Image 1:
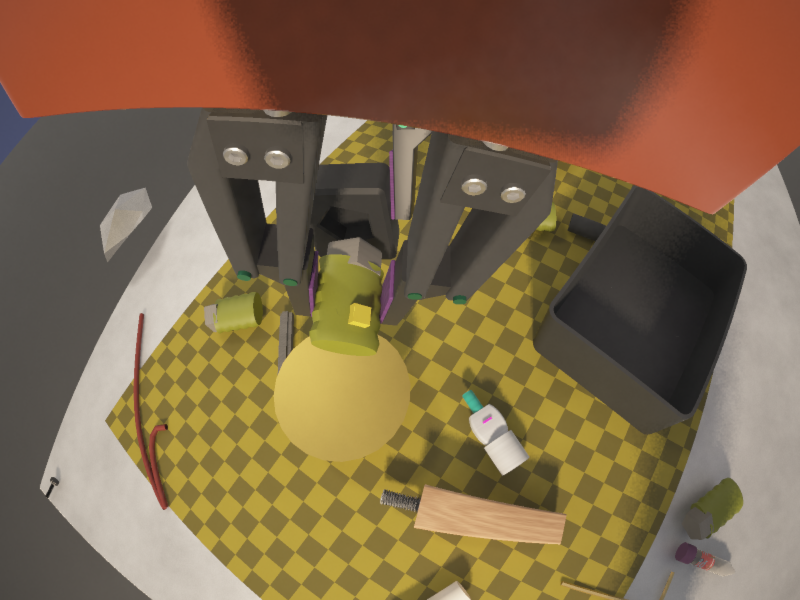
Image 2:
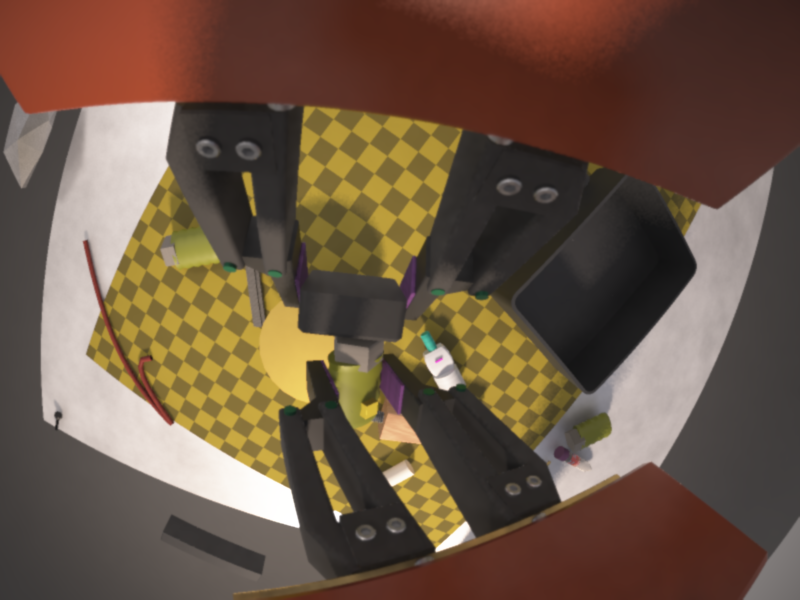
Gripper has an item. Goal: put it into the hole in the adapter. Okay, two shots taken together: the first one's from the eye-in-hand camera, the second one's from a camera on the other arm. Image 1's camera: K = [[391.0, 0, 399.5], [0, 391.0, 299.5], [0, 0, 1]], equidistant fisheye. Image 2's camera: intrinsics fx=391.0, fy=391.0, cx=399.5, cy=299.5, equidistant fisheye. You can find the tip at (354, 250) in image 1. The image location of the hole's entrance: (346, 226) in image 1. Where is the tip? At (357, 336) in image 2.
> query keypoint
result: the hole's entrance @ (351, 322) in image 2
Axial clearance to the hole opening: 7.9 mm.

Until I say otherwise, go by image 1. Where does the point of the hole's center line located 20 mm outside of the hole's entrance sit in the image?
(337, 265)
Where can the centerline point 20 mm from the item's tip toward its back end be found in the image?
(349, 293)
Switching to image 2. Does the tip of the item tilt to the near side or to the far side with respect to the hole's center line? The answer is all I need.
near side
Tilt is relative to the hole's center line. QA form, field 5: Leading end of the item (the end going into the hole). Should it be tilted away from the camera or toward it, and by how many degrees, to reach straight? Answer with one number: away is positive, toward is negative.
6°
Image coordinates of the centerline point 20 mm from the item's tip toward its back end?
(355, 376)
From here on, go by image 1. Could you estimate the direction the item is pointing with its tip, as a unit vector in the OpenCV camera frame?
[0.04, -0.93, 0.38]
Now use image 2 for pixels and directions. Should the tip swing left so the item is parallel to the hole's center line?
no
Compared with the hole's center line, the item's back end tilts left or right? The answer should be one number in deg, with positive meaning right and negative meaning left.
+3
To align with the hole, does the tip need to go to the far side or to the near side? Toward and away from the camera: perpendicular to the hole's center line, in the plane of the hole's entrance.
near side
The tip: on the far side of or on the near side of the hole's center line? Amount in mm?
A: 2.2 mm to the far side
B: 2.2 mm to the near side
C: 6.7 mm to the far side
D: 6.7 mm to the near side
C
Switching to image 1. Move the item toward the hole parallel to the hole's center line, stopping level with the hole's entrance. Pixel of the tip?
(357, 235)
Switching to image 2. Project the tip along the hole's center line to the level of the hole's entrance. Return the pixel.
(359, 319)
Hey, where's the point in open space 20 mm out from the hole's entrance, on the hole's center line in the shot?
(346, 367)
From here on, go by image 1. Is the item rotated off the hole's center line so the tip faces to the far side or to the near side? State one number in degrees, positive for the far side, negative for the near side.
-5
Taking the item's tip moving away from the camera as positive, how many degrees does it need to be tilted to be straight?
5°
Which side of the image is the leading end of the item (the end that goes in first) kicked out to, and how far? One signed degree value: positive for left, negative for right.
5°
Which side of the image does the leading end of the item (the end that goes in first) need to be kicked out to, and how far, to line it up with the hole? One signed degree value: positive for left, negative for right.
-5°
